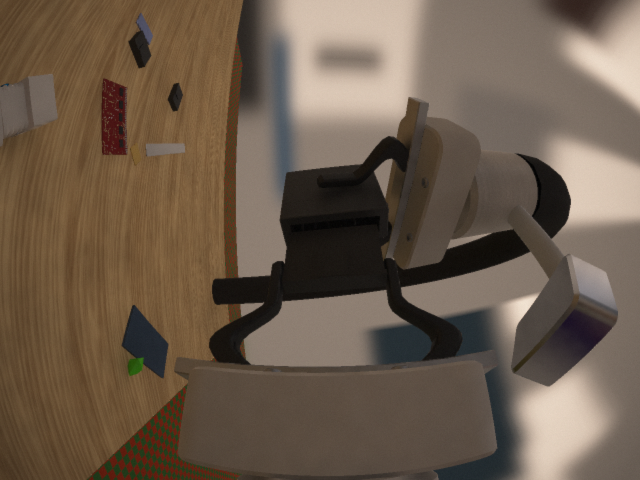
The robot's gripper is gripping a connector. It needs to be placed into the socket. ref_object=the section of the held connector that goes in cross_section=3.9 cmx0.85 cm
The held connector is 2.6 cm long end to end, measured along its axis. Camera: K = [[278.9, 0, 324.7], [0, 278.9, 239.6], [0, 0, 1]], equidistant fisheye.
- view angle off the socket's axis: 40°
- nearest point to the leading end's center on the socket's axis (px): (336, 230)
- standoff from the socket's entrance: 2 mm

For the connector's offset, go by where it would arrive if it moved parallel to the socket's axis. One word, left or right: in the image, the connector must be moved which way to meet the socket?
right

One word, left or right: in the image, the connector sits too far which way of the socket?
left

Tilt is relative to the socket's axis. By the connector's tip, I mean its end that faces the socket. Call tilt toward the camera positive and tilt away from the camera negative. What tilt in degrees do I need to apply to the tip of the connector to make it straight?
-6°

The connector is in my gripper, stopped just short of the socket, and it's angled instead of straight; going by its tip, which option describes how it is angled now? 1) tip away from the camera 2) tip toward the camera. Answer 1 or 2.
2
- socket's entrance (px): (335, 228)
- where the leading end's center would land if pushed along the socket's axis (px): (332, 232)
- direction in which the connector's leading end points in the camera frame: [0.00, -0.74, 0.67]

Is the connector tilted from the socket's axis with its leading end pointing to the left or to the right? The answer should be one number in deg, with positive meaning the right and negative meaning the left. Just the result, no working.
3

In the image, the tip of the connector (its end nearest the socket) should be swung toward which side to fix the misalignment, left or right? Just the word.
left
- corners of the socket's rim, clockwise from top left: (289, 225), (379, 215), (379, 231), (293, 240)

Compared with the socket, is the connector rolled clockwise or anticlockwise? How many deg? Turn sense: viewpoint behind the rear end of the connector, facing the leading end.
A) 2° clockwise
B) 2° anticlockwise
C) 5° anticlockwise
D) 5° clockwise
B

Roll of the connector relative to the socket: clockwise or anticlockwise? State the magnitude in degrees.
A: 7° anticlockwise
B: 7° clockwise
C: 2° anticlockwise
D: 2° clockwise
C
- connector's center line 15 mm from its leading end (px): (333, 261)
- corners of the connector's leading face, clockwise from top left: (288, 232), (376, 223), (376, 236), (292, 244)

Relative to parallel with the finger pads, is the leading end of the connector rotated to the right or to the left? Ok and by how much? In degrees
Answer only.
0°

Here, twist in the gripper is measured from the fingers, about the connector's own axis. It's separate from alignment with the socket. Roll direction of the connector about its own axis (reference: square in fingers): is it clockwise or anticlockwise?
anticlockwise
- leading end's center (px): (333, 234)

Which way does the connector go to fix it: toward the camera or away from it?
Toward the camera, 2 mm.

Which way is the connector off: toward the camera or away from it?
Away from the camera, 2 mm.
